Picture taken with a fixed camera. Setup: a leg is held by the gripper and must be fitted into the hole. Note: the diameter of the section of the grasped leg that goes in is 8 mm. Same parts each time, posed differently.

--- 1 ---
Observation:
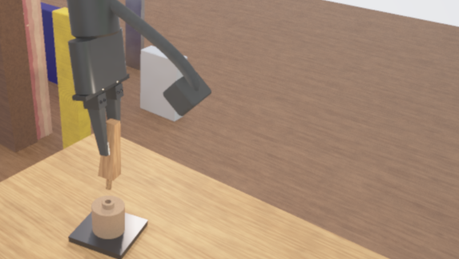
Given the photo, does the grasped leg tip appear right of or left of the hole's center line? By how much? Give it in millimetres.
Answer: right, 1 mm
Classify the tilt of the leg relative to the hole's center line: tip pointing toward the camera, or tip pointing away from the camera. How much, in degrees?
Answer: toward, 4°
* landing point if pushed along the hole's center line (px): [109, 199]

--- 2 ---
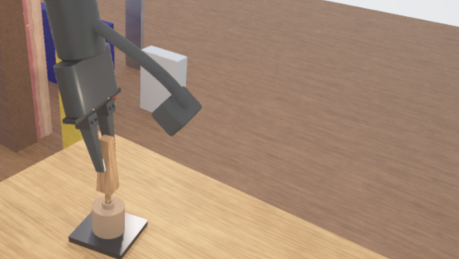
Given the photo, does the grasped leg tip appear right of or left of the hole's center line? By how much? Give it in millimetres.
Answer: 0 mm
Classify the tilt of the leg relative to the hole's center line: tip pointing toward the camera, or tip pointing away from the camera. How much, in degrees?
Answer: 0°
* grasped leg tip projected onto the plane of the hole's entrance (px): [108, 201]

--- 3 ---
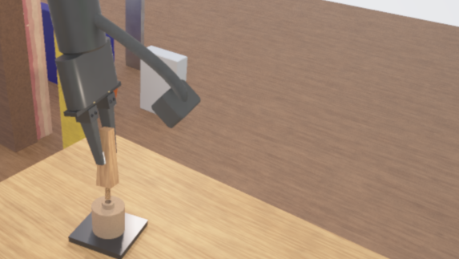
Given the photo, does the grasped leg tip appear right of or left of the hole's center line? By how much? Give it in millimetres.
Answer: 0 mm
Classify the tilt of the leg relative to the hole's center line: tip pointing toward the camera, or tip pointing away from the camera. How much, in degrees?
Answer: toward, 12°
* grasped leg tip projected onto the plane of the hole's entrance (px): [107, 200]
